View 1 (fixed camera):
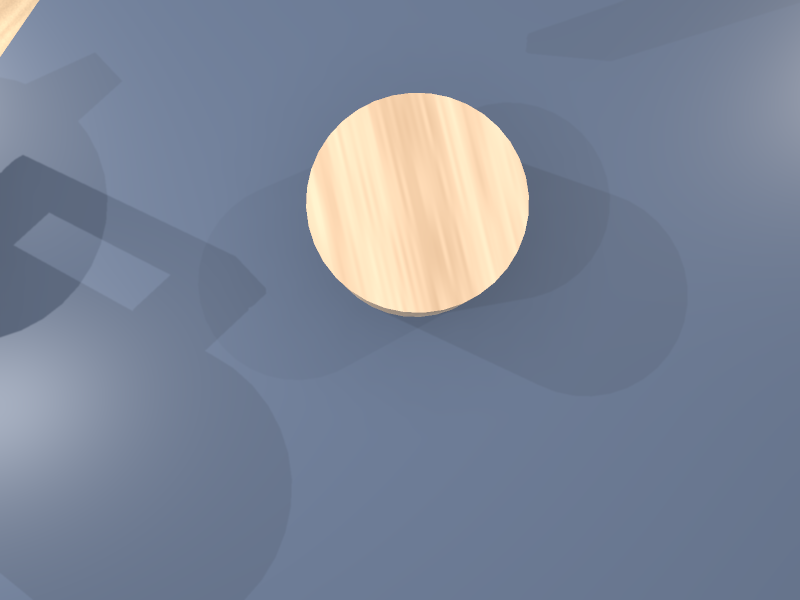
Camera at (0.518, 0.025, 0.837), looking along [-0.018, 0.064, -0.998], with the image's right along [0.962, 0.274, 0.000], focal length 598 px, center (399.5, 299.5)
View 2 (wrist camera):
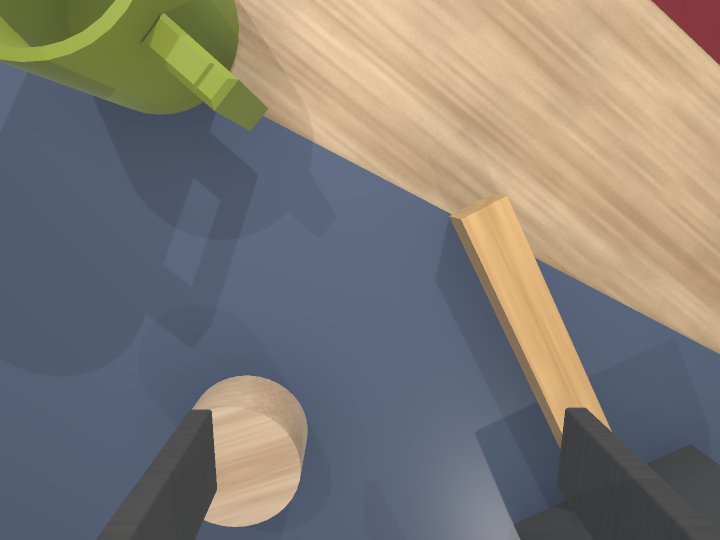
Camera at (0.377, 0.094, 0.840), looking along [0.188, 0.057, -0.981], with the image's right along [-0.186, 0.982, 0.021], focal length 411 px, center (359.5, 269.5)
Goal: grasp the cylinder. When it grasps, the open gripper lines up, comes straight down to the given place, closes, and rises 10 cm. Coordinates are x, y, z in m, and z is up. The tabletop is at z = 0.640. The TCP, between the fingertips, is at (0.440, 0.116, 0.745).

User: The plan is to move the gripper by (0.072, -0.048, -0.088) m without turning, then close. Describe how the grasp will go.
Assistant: It's held firmly, and lifts cleanly.

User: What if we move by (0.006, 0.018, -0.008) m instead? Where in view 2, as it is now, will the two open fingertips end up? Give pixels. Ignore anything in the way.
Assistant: (287, 459) and (600, 457)

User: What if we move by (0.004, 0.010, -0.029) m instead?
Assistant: (272, 409) and (539, 408)

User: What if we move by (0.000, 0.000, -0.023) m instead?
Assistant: (240, 400) and (522, 399)

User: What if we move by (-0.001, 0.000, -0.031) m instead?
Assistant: (246, 388) and (512, 387)
